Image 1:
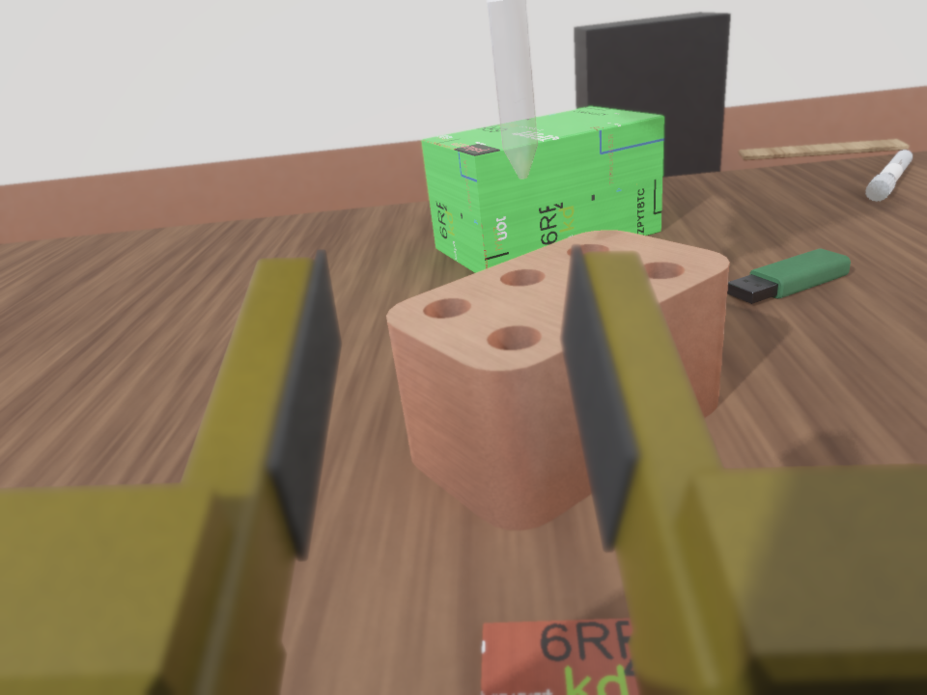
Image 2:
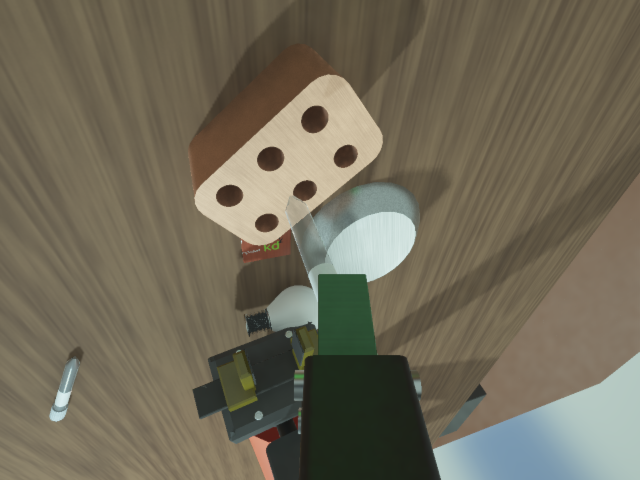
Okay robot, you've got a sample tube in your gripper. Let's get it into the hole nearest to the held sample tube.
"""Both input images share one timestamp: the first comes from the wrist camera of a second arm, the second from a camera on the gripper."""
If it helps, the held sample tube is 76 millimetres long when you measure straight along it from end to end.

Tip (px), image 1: (523, 177)
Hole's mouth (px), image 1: (522, 277)
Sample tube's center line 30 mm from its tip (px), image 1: (510, 38)
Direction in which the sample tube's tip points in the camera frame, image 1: [0.14, 0.87, 0.47]
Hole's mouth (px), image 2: (270, 159)
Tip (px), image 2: (291, 197)
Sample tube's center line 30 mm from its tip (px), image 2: (314, 254)
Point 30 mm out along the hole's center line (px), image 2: (289, 201)
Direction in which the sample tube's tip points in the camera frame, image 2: [-0.29, -0.68, 0.67]
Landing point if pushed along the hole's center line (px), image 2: (275, 162)
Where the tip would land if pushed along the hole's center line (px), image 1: (530, 279)
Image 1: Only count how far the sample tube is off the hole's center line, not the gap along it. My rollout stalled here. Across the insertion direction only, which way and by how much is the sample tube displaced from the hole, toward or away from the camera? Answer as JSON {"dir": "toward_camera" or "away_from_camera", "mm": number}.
{"dir": "toward_camera", "mm": 2}
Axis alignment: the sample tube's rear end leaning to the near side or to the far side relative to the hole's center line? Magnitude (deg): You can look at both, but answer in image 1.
Near side, 1°
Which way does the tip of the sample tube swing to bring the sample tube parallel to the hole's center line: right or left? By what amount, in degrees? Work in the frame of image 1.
Left, 2°
